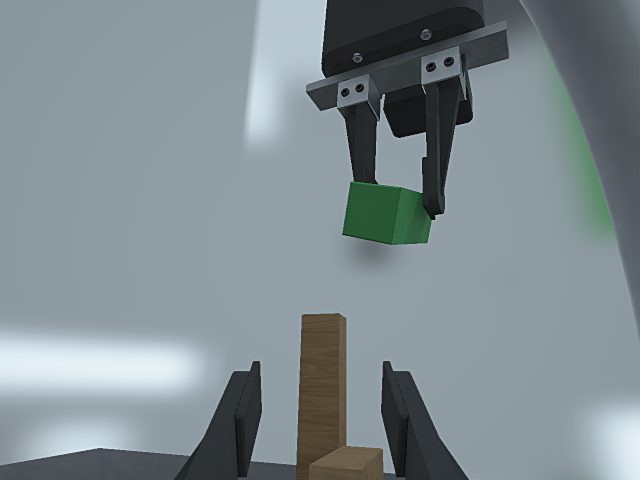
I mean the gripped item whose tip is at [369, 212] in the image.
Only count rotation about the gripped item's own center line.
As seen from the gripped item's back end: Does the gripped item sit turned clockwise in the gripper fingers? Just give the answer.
no

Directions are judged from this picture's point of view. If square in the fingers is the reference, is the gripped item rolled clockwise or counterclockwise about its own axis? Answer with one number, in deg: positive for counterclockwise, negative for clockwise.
-16

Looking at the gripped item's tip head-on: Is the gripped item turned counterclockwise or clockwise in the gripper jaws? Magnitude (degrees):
16 deg clockwise

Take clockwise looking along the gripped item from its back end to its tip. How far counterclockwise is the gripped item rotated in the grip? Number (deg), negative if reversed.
16
